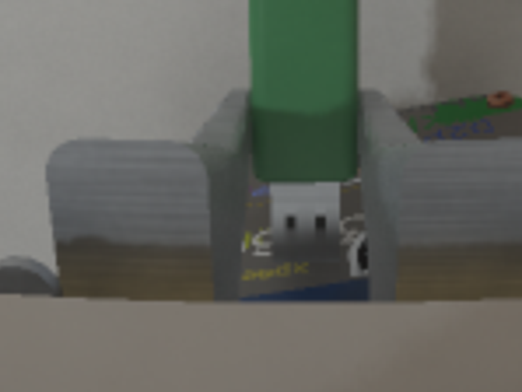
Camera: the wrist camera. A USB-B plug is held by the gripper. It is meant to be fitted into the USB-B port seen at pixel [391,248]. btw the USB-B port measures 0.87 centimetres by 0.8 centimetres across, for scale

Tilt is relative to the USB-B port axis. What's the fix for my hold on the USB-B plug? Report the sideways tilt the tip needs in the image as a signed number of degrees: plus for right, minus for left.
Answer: 10°

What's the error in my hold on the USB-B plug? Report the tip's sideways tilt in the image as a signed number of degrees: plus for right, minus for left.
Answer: -10°

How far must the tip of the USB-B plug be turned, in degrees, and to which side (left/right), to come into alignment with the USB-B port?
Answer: 10 degrees, right

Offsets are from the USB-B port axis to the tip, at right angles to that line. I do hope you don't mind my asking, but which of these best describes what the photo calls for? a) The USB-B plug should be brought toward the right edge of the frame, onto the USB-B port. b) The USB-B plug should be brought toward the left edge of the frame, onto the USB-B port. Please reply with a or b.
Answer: a

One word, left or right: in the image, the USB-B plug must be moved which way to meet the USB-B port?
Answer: right
